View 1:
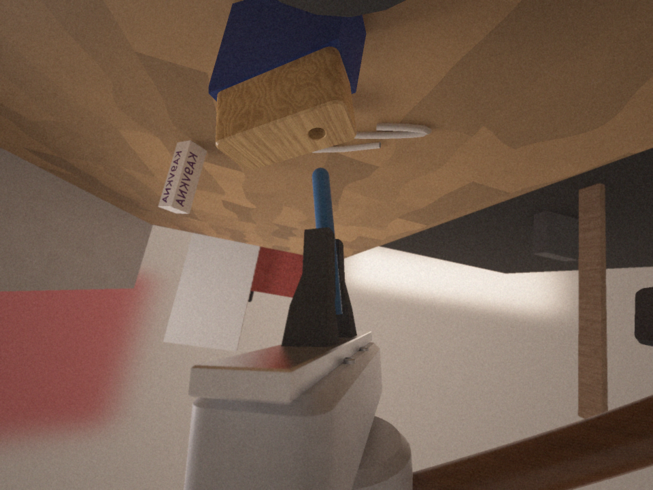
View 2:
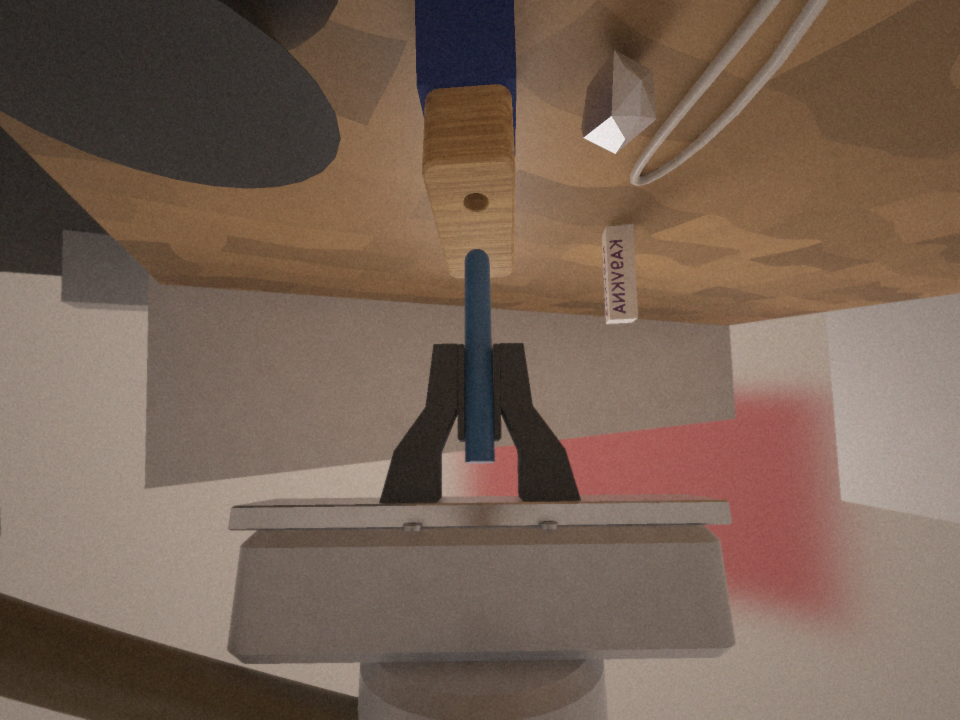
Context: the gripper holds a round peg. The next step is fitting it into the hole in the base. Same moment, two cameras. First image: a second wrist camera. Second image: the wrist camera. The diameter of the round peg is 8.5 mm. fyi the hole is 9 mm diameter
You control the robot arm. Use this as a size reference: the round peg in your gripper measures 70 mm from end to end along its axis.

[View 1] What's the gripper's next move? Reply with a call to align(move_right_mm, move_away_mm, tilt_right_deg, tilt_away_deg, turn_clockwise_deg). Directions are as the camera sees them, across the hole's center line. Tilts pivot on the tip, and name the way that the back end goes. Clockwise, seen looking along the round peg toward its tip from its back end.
align(0.0, -0.2, 0, 0, 0)
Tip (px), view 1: (320, 168)
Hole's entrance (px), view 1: (317, 134)
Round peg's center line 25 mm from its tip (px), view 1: (324, 216)
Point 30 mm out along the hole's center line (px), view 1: (321, 186)
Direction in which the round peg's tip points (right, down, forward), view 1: [-0.08, -0.96, 0.27]
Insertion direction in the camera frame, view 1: [-0.08, -0.96, 0.27]
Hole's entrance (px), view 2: (475, 202)
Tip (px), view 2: (476, 251)
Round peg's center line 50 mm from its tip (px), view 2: (479, 393)
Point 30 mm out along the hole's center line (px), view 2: (476, 276)
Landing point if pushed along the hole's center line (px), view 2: (476, 202)
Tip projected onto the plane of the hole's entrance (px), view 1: (317, 134)
